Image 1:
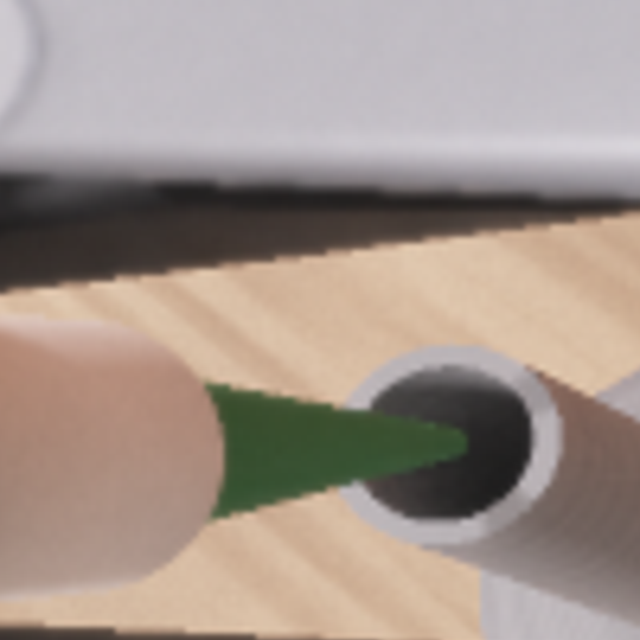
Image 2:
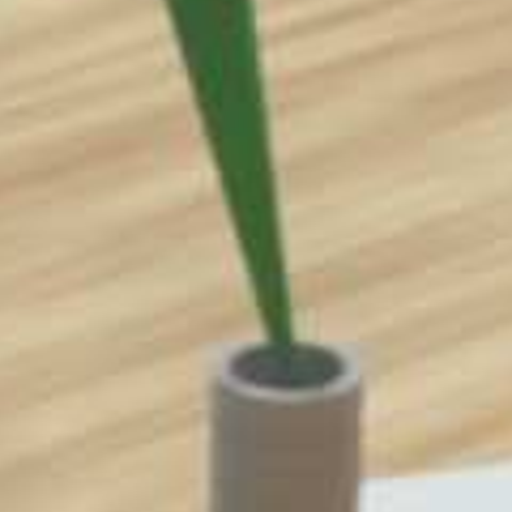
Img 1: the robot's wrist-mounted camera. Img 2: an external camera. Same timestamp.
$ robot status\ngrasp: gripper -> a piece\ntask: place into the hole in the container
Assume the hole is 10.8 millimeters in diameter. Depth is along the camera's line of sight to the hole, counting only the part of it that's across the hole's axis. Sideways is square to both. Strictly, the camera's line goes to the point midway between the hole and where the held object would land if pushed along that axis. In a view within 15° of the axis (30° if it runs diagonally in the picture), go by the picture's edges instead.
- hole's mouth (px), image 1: [441, 444]
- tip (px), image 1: [451, 442]
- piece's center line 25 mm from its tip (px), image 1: [299, 448]
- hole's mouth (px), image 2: [287, 366]
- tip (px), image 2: [287, 366]
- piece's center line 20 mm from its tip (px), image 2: [244, 165]
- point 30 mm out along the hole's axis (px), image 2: [293, 53]
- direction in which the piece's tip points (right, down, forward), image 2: [0.14, 0.86, 0.50]
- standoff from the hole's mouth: 0.4 mm
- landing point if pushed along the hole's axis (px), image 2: [287, 369]
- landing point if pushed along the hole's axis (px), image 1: [453, 443]
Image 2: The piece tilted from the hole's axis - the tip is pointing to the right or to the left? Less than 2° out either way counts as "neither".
right
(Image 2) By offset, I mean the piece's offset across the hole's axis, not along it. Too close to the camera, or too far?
Too close.
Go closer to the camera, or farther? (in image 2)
Farther.
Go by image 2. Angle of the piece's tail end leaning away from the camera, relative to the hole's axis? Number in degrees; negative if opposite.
-2
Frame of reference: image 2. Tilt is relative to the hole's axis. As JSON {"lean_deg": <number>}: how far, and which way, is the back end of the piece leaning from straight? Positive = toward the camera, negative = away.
{"lean_deg": 2}
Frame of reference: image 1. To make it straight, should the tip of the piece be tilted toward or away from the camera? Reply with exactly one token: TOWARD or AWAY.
TOWARD
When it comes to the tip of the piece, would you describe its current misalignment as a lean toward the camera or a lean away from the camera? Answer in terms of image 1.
Away
